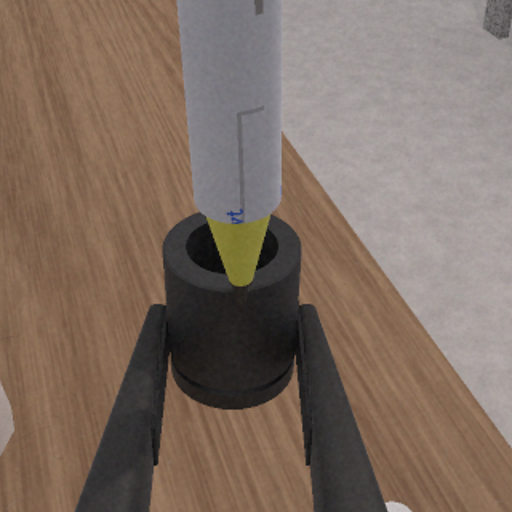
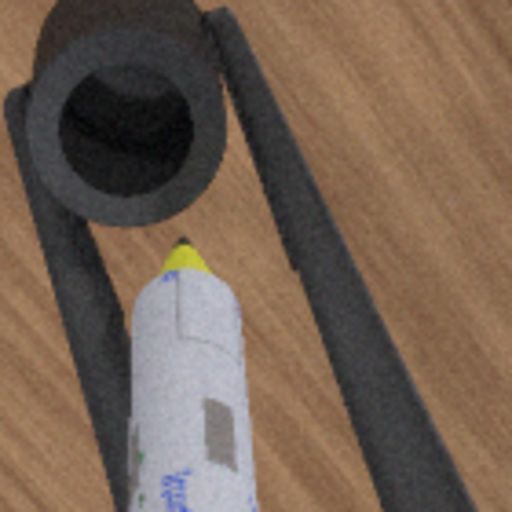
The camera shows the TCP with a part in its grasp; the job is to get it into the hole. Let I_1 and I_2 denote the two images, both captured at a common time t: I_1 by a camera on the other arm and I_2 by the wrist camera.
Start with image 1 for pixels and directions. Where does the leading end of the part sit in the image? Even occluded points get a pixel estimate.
(241, 302)
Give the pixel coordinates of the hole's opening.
(232, 245)
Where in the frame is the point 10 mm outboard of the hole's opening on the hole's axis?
(231, 202)
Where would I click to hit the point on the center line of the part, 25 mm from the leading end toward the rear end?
(237, 189)
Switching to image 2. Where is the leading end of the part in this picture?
(183, 240)
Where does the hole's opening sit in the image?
(126, 131)
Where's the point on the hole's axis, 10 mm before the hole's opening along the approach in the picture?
(126, 154)
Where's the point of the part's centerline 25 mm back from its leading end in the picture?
(186, 323)
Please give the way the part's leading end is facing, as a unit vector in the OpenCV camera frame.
[-0.01, -0.59, 0.81]
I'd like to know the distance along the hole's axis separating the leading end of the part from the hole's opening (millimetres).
0.2 mm
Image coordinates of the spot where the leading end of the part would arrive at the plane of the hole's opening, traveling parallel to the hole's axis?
(183, 240)
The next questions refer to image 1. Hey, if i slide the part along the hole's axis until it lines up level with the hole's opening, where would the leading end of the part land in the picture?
(241, 302)
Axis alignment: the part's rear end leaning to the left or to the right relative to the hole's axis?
Left
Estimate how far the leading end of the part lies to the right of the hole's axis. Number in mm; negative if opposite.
+1.8
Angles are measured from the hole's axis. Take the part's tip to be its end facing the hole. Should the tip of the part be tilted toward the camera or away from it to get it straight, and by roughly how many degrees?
Toward the camera, 4°
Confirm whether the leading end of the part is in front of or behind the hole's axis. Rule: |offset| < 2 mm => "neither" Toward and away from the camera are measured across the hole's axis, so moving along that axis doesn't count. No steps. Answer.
In front
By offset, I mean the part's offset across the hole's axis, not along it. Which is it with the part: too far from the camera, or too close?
Too close to the camera, 17.1 mm.
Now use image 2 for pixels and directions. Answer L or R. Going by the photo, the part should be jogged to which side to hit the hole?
L
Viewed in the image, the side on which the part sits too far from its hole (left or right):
Right
